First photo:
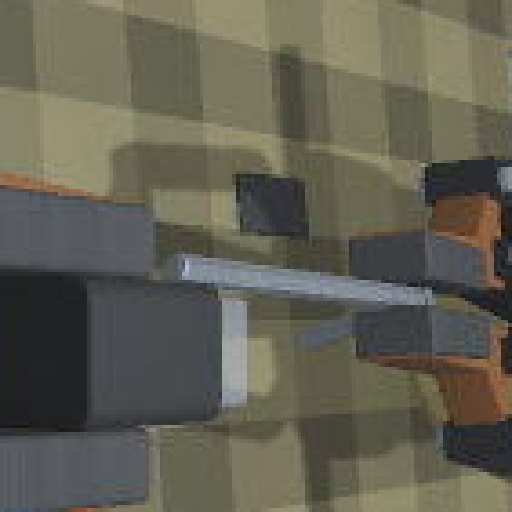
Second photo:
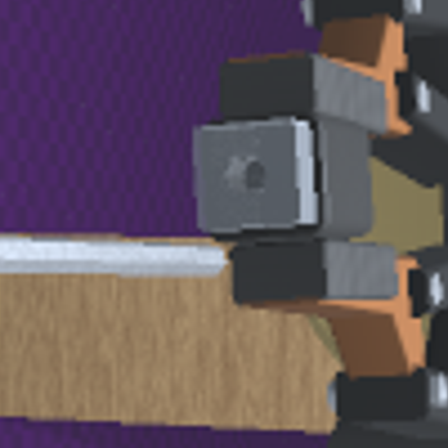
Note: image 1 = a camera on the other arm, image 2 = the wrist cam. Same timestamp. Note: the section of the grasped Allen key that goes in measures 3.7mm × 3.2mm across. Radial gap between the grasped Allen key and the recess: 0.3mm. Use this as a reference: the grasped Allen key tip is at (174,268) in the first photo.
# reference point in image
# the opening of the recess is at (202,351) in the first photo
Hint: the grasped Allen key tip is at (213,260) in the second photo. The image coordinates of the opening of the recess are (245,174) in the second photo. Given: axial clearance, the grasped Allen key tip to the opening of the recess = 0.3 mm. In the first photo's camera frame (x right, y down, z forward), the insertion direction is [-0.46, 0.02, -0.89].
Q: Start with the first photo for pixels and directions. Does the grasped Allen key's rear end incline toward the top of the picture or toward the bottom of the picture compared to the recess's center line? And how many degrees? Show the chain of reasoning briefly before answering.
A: Leading end at (174,268)
50 mm back along its center line: (373,293)
If it were straight, that would be at (413,283)
The difference has a component of 10.4 px toward the bottom of the picture
At about 6.61 px/mm, that's 10.4 / 6.61 = 1.6 mm
Its rear end leans asin(1.6 / 50) = 2° that way, so its leading end points toward the top of the picture
Answer: 2° down
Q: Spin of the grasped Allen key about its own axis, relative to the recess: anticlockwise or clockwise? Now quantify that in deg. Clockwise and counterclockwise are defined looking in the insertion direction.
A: Hard to tell from this view: probably between 26° clockwise and 9° anticlockwise. A closer look or another angle would help.
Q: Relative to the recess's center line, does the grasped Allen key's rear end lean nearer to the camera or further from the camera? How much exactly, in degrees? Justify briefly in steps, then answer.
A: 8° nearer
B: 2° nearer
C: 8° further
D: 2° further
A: Leading end at (174,268)
50 mm back along its center line: (373,293)
If it were straight, that would be at (413,283)
The difference has a component of 37.1 px further from the camera
At about 5.48 px/mm, that's 37.1 / 5.48 = 6.8 mm
Its rear end leans asin(6.8 / 50) = 8° that way, so its leading end points nearer to the camera
Answer: C
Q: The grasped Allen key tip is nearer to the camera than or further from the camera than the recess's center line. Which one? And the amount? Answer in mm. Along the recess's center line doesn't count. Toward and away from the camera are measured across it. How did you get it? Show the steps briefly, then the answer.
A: The first photo: leading end at (174,268), recess at (202,351)
The second photo: leading end at (213,260), recess at (245,174)
Let g be the gap along the axis, d the offset away from the first photo's camera, and s the offset downward in the first photo
s ≈ -9.5 mm
In the first photo it looks -3.0 mm out along the axis: 0.68 g - 0.74 d - 0.03 s = -3.0
In the second photo it looks 2.5 mm out along the axis: 0.37 g + 0.9 d + 0.21 s = 2.5
Solving: g = 0.4 mm, d = 4.8 mm
Answer: 4.8 mm further
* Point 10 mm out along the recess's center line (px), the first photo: (260,350)
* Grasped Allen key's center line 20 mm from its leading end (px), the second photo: (116,257)
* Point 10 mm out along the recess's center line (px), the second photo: (211,170)
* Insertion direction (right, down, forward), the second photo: [0.25, -0.01, 0.97]
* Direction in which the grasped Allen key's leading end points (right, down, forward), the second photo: [0.38, 0.01, 0.92]
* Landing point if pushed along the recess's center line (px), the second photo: (214,260)
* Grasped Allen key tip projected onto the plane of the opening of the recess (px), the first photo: (172,268)
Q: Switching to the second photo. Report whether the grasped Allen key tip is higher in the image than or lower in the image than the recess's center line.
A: Lower
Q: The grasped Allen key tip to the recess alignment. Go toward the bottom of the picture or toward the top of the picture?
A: Up
